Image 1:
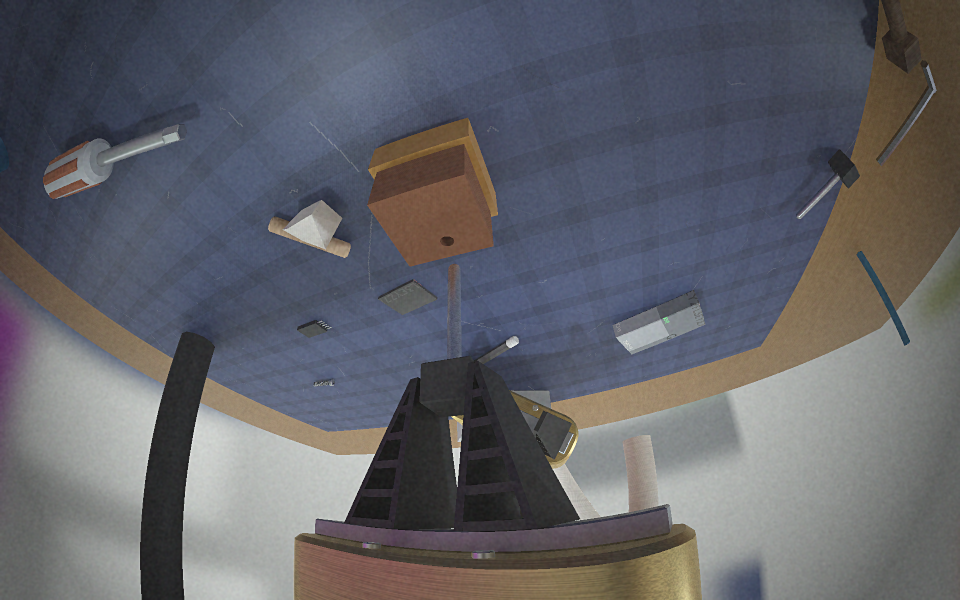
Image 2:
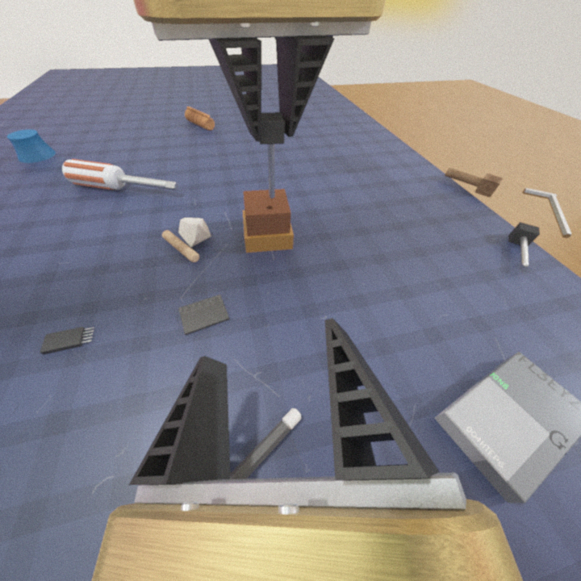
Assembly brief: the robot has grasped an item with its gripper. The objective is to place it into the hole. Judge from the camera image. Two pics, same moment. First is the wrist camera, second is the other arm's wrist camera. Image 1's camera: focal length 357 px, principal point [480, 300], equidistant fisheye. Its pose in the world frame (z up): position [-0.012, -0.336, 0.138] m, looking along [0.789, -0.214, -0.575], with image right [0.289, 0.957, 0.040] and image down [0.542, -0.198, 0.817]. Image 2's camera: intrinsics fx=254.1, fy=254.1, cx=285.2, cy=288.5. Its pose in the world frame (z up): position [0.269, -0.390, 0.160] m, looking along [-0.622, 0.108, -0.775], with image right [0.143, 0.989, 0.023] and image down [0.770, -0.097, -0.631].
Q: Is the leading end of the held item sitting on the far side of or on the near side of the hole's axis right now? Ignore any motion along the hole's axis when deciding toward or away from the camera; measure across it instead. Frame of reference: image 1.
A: far side
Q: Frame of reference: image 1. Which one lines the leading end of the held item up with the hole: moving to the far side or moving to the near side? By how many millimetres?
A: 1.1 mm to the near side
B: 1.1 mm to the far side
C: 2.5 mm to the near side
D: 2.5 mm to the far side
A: C
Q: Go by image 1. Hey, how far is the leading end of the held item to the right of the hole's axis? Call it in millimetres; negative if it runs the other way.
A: 2.9
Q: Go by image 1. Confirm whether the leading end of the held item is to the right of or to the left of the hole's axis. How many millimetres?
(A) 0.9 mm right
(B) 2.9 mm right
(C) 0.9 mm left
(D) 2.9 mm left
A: B
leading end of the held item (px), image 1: [454, 265]
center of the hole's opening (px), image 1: [447, 241]
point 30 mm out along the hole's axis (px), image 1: [445, 303]
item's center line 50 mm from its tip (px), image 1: [454, 389]
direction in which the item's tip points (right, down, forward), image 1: [-0.04, -0.82, 0.58]
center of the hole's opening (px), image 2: [269, 207]
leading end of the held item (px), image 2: [272, 198]
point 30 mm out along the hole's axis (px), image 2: [268, 172]
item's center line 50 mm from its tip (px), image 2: [270, 127]
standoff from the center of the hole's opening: 10.5 mm
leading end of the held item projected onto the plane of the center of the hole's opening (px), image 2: [272, 209]
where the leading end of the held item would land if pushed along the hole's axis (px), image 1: [454, 245]
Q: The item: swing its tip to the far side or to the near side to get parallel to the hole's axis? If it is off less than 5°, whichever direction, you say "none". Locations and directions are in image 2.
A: none
